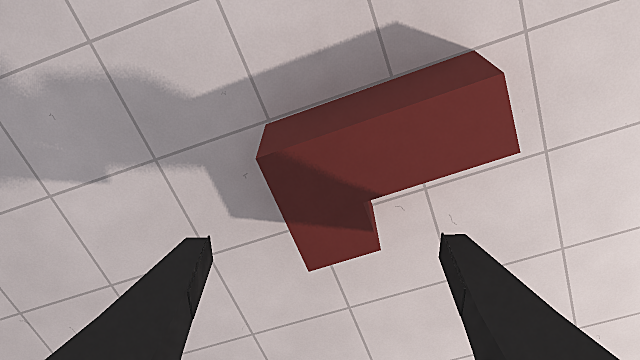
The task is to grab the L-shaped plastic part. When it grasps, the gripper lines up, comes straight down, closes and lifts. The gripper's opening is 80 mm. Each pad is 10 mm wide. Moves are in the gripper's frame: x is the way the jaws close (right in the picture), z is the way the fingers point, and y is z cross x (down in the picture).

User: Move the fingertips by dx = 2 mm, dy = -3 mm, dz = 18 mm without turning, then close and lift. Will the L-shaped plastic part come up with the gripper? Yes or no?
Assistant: Yes

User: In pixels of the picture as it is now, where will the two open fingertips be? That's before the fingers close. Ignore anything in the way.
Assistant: (224, 214) and (434, 211)

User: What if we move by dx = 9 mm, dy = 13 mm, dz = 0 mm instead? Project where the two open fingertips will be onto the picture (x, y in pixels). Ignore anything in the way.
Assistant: (240, 278) and (461, 275)

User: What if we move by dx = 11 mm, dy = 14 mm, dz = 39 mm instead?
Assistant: (258, 223) and (442, 220)

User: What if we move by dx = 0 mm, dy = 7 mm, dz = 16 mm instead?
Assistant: (222, 239) and (428, 237)

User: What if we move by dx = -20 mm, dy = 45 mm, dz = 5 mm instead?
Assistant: (177, 334) and (376, 332)
